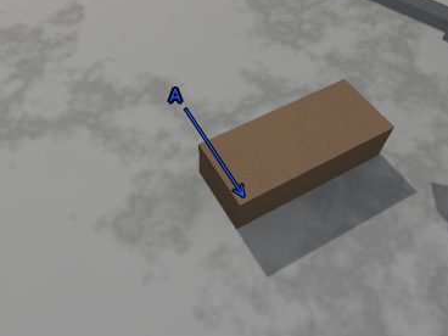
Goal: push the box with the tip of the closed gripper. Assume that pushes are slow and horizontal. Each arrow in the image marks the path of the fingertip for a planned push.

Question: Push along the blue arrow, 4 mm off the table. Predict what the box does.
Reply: It slides, and turns counterclockwise by about 35° (seen from above).
